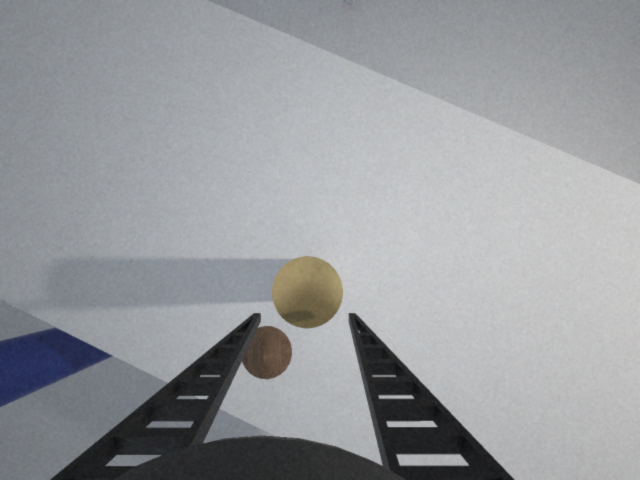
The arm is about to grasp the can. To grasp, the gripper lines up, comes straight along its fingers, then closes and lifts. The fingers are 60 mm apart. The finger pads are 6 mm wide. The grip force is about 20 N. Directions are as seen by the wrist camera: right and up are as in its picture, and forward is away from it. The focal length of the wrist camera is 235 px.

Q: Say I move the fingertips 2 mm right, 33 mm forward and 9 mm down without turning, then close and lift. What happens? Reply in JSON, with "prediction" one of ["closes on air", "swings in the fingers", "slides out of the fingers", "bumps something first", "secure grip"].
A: {"prediction": "slides out of the fingers"}

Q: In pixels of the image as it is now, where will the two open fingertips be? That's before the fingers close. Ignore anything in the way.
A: (273, 314) and (345, 314)

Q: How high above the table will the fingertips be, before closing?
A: 113 mm
